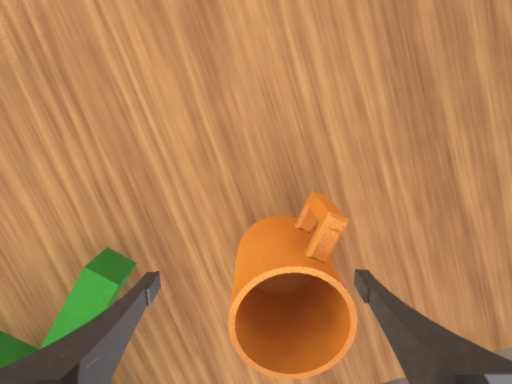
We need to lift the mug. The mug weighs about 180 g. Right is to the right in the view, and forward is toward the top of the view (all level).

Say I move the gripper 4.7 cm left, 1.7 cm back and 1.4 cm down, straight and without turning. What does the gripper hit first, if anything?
The mug

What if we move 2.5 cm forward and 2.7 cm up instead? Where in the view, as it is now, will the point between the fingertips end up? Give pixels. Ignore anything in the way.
[257, 254]
